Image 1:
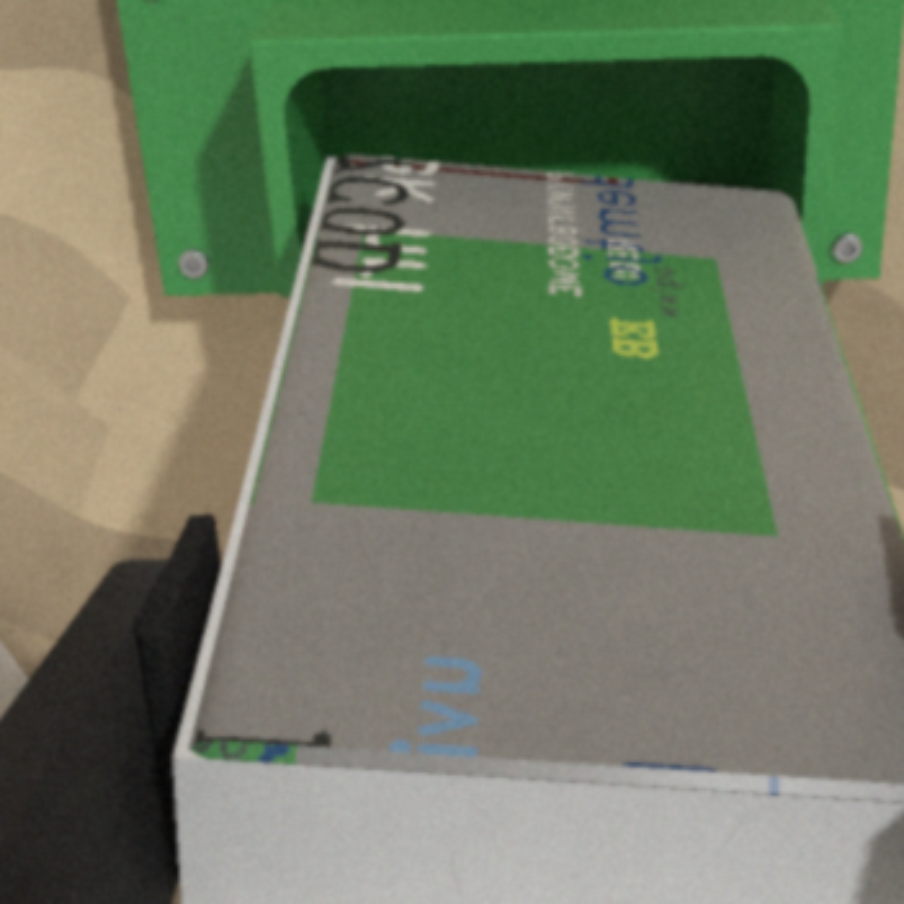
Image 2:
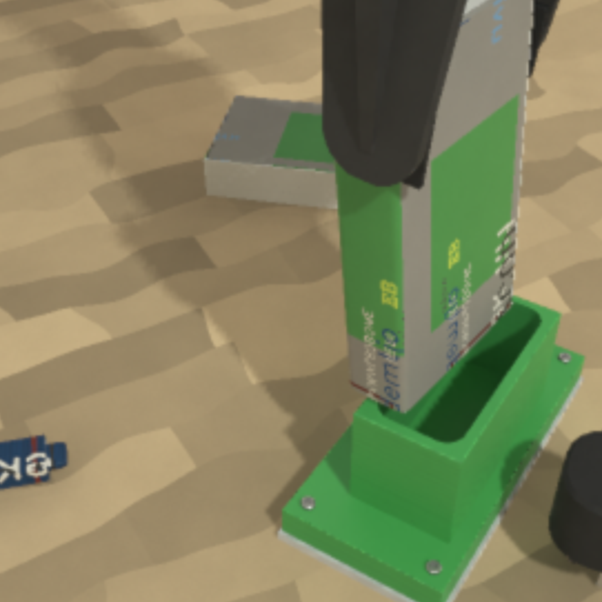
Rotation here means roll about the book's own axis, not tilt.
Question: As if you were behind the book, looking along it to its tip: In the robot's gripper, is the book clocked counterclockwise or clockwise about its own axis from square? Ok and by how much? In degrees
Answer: clockwise, 7°
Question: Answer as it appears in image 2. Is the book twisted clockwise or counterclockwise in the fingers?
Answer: clockwise
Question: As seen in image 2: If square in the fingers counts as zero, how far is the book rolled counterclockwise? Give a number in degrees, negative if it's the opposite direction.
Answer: -7
